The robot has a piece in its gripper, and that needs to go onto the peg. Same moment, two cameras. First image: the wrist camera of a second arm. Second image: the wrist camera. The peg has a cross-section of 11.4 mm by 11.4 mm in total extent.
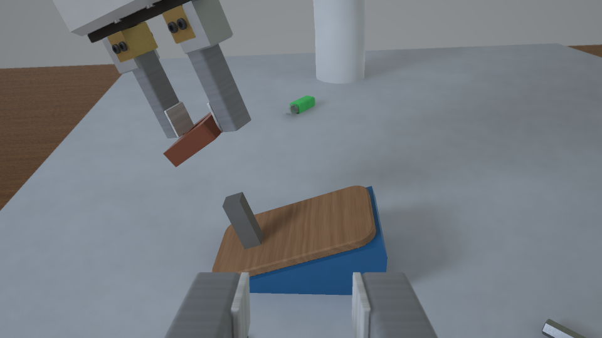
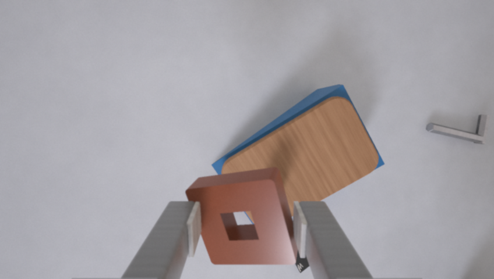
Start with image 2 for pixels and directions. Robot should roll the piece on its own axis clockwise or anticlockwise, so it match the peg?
anticlockwise
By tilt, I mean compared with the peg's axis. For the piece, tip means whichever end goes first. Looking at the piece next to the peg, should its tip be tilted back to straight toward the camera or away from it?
Its tip should be tilted back away from the camera.
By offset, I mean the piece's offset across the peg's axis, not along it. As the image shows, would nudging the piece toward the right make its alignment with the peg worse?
No
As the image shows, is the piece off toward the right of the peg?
No
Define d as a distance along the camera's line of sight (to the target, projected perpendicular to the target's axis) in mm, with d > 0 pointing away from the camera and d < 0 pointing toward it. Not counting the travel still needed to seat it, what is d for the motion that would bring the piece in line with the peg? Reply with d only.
22.1
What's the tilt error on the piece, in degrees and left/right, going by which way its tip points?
18.2° right
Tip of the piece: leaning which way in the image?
Right
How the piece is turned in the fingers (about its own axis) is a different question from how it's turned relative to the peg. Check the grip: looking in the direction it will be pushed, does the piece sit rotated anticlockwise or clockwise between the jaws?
It sits rotated anticlockwise between the jaws.
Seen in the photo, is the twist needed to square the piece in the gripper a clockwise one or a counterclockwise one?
It's a clockwise twist.
